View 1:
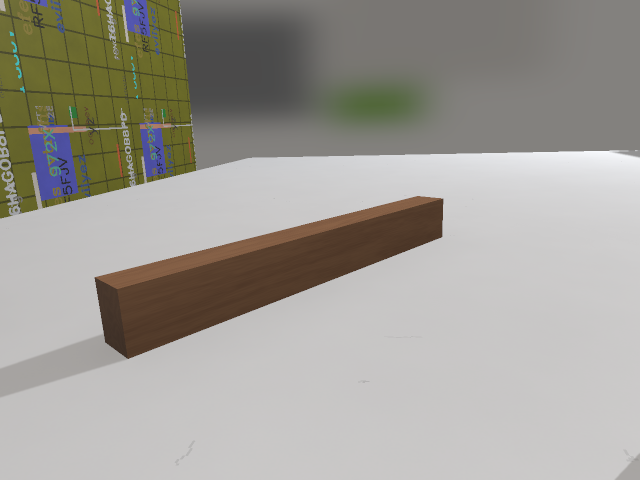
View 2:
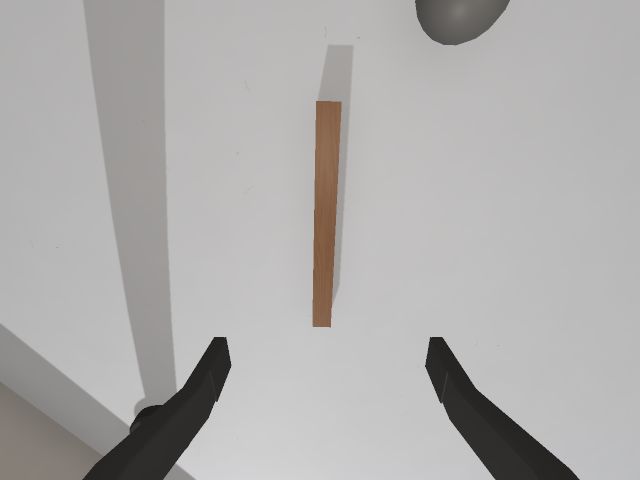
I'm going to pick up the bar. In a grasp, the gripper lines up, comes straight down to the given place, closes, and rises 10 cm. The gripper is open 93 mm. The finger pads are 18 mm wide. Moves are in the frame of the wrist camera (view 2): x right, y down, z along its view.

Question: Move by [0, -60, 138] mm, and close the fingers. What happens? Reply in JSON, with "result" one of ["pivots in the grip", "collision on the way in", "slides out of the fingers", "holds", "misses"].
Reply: {"result": "misses"}
